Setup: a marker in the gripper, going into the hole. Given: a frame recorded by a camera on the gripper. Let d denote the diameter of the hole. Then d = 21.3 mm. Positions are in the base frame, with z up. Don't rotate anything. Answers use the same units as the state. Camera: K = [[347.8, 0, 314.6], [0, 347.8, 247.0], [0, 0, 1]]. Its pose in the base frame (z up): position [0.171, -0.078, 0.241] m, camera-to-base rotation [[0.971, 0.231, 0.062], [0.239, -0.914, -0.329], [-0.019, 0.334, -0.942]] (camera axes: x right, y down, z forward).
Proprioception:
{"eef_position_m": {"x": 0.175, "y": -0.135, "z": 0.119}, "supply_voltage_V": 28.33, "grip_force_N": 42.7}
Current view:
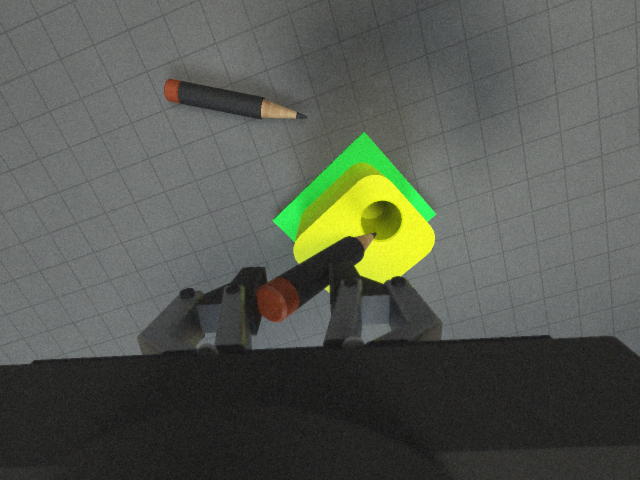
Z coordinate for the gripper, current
0.119 m
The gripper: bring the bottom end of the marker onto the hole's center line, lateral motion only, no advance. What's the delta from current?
{"x": 0.001, "y": 0.007, "z": 0.000}
